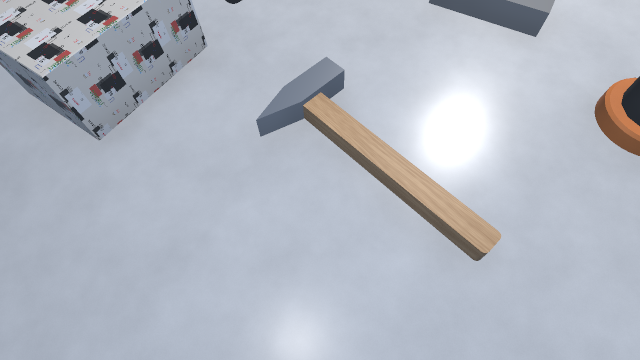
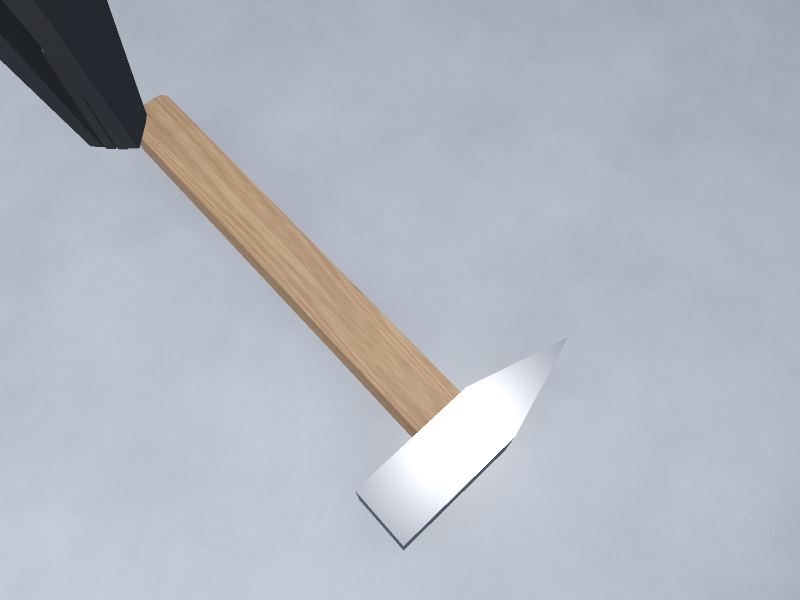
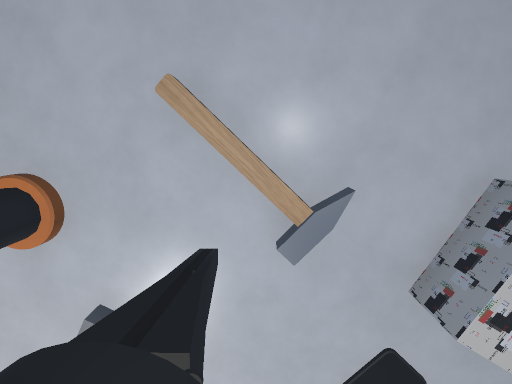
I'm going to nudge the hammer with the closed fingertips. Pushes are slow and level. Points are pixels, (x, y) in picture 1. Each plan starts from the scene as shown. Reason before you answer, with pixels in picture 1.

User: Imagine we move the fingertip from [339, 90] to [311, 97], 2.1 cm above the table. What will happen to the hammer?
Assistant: Center of mass: [315, 102]
The line of the push goes through the center of mass.
That leaves almost no lever to turn it.
Answer: It slides along with almost no turn.

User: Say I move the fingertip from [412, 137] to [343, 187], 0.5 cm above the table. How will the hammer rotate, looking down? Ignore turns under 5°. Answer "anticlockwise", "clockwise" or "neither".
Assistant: Center of mass: [315, 102]
Looking along the push, its line passes 9.2 cm left of the center of mass.
Pushing on the left turns it clockwise.
Answer: clockwise

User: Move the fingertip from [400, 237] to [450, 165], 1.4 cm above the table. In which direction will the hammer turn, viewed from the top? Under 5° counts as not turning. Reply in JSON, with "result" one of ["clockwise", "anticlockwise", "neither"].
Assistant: Center of mass: [315, 102]
Looking along the push, its line passes 14.8 cm right of the center of mass.
Pushing on the right turns it counterclockwise.
Answer: {"result": "anticlockwise"}

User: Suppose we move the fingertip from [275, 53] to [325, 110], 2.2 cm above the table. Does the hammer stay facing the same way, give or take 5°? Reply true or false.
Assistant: Center of mass: [315, 102]
Looking along the push, its line passes 0.1 cm right of the center of mass.
That leaves almost no lever to turn it.
Answer: true

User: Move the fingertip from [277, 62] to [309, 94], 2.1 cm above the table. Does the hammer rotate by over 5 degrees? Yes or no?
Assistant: Center of mass: [315, 102]
Looking along the push, its line passes 0.2 cm right of the center of mass.
That leaves almost no lever to turn it.
Answer: No
